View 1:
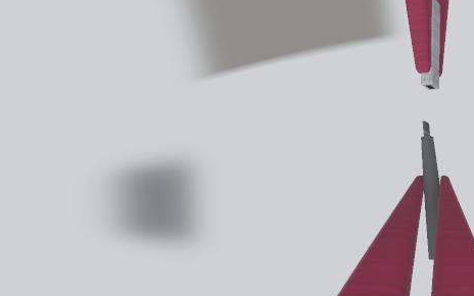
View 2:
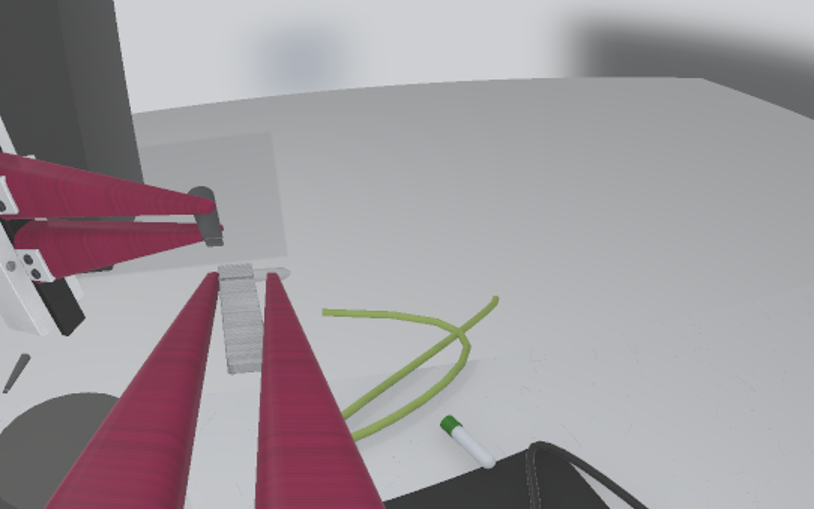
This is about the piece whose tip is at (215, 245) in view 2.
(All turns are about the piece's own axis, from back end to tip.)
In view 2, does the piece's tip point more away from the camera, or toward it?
Toward

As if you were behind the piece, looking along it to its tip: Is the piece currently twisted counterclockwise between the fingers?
Yes

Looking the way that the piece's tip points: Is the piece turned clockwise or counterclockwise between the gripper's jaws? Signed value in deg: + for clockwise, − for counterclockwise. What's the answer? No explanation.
-17
